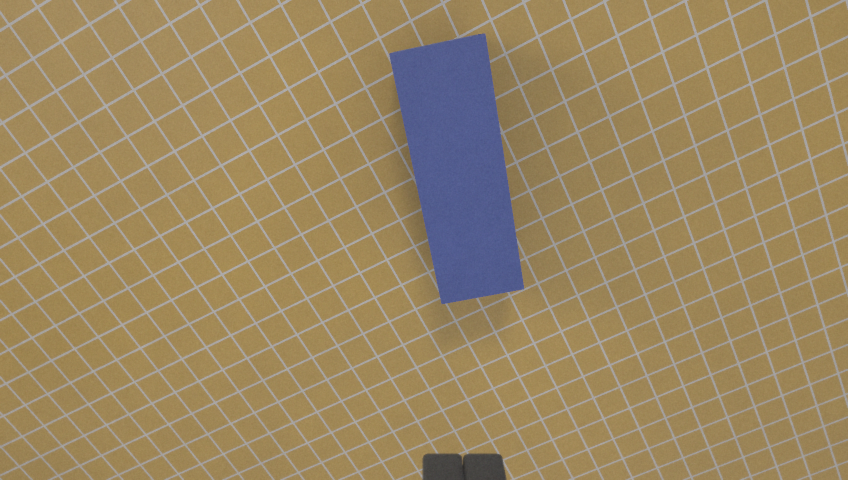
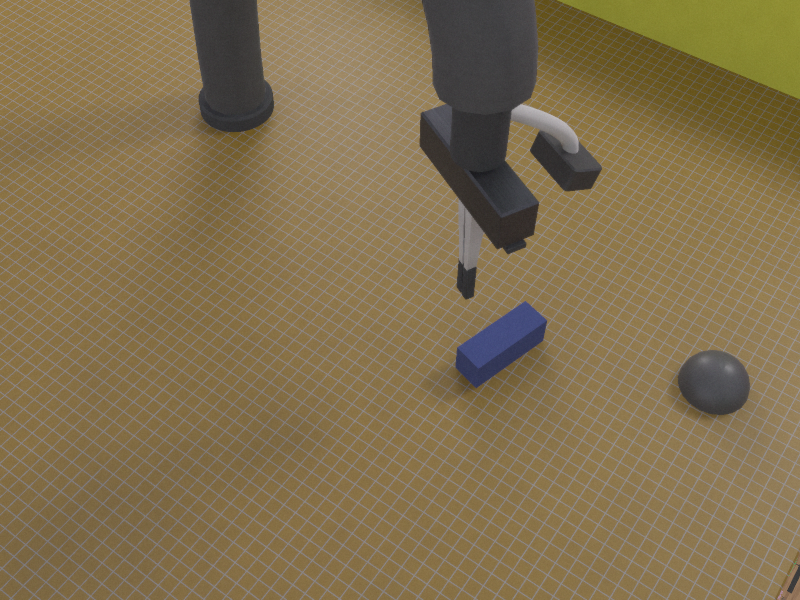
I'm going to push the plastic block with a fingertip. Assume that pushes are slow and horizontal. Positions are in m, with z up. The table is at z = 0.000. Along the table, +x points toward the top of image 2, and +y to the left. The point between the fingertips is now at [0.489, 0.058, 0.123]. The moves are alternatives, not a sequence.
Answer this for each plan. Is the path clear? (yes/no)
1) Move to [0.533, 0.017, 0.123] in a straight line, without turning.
yes
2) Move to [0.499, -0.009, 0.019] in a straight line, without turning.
no
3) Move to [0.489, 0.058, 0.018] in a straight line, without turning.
no
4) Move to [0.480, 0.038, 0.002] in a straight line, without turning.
no
